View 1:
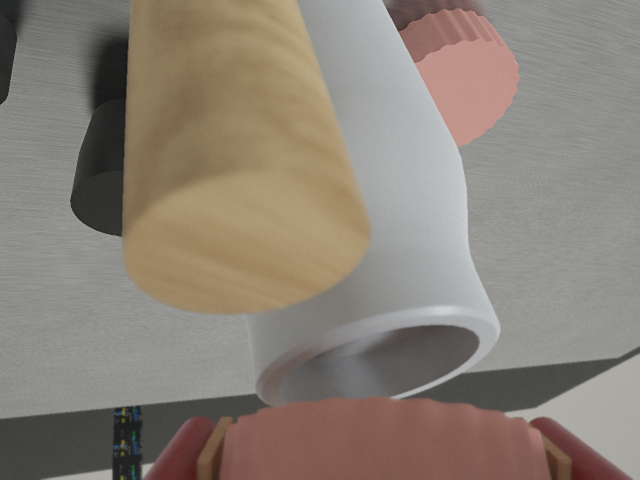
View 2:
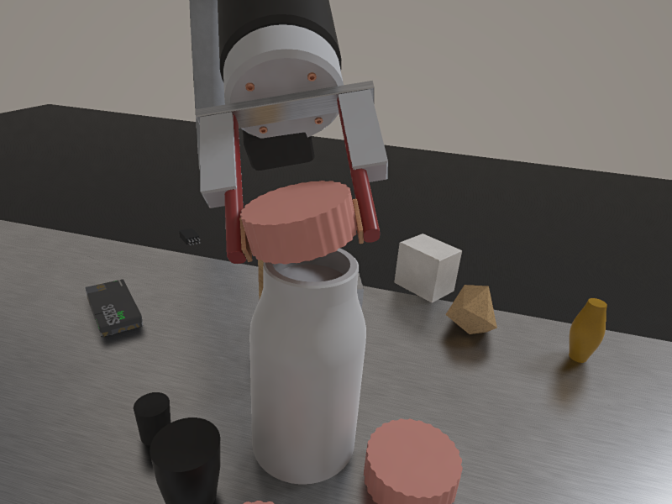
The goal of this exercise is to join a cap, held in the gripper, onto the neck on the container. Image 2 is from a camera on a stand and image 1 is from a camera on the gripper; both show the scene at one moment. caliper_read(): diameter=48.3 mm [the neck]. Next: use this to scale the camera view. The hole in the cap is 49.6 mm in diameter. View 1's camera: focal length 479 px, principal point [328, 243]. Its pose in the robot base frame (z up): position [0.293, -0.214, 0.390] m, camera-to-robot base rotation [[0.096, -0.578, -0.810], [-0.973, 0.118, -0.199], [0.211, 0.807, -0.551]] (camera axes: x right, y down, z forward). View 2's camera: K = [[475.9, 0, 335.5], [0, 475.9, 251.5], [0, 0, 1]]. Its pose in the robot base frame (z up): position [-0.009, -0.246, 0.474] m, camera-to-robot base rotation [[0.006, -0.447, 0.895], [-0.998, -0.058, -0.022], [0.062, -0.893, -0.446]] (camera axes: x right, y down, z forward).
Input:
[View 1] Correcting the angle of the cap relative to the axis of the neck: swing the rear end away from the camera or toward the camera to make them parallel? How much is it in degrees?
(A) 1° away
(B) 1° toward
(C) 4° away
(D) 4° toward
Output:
C
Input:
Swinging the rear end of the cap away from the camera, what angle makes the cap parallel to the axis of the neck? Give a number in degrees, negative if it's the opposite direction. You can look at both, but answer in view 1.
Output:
4
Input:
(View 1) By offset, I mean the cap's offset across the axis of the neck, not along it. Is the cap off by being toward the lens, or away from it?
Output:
Toward the lens, 2 mm.
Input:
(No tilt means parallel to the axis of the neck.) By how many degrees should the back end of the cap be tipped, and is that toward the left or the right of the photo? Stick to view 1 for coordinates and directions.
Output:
14°, toward the right.
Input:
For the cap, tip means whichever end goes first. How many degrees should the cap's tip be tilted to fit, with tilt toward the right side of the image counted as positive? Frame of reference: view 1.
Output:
-14°
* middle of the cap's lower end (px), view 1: [379, 446]
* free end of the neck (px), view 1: [380, 371]
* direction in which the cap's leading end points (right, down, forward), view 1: [0.04, -0.81, 0.58]
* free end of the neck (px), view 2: [311, 262]
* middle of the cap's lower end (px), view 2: [304, 237]
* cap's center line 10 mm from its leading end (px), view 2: [299, 218]
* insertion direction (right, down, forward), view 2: [-0.06, 0.89, 0.45]
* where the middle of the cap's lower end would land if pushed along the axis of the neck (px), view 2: [303, 261]
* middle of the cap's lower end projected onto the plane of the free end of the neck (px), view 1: [360, 374]
